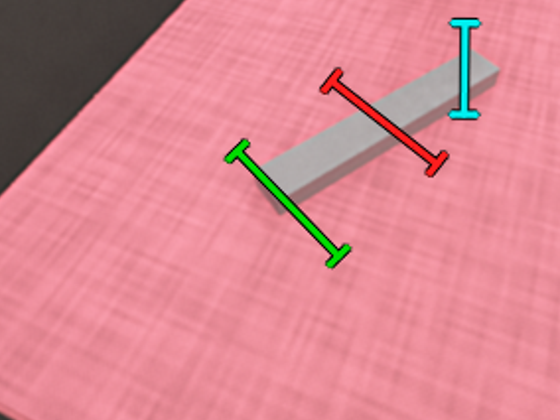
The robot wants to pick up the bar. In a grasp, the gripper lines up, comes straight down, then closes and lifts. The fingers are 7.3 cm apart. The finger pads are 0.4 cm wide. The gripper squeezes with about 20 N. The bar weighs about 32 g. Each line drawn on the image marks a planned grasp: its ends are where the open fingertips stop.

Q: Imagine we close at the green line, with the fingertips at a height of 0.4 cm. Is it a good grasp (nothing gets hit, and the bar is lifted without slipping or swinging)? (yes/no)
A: yes
